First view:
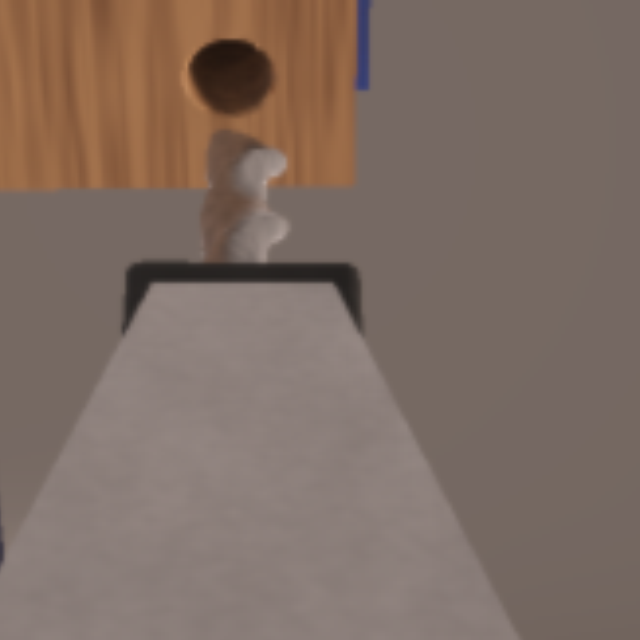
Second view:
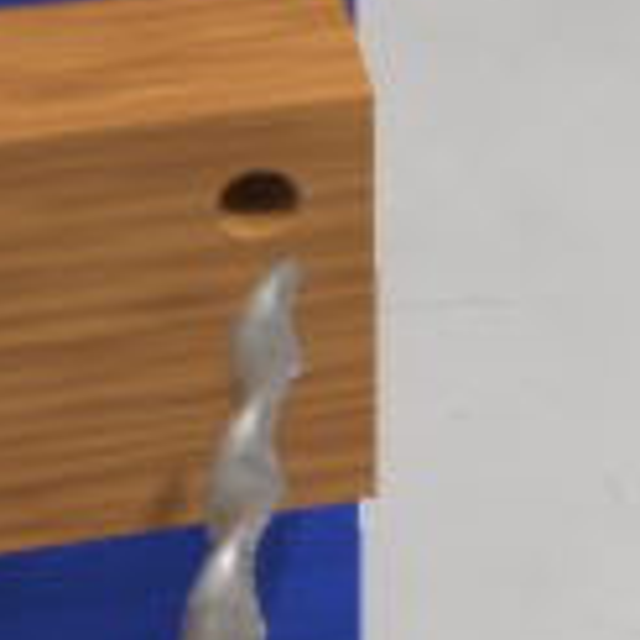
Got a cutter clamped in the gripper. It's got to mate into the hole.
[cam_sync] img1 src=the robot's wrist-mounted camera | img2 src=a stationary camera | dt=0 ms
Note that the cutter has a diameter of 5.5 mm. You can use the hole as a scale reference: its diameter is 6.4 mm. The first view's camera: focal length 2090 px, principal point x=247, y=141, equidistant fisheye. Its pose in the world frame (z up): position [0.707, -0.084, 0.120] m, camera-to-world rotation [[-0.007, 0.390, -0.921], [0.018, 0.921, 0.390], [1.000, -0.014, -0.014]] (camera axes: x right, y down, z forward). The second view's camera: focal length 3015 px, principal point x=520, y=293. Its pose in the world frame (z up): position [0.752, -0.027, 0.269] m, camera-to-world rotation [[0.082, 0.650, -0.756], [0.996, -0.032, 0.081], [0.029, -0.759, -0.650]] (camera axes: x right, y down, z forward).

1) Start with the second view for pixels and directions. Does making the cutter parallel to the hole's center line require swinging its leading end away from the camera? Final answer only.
No

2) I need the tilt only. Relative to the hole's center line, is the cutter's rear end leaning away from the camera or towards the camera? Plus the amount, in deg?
2.9° towards

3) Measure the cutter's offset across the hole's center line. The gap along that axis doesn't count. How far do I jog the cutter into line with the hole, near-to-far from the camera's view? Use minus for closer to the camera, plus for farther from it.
+1 mm

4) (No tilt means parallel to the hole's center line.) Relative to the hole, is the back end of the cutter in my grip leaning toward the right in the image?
No

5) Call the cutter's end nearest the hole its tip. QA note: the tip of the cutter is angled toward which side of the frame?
Right

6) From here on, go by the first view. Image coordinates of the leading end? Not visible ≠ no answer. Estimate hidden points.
x=246, y=153

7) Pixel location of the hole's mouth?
x=229, y=78

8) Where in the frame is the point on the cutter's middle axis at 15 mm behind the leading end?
x=244, y=221

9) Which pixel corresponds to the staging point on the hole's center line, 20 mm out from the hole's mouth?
x=225, y=231

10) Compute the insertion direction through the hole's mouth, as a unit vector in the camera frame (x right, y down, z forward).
[0.00, -0.53, 0.85]

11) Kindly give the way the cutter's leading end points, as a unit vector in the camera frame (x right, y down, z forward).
[0.01, -0.28, 0.96]

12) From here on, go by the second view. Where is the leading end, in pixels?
x=277, y=280

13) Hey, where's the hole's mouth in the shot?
x=258, y=203

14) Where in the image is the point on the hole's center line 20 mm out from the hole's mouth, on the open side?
x=303, y=368

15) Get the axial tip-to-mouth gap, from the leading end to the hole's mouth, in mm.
11

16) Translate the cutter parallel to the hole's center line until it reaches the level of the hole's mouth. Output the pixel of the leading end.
x=252, y=191

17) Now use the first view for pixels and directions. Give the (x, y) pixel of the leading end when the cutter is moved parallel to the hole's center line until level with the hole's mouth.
x=247, y=72

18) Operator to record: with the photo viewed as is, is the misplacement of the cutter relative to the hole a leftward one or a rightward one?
Rightward

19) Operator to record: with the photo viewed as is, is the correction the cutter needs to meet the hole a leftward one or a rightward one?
Leftward
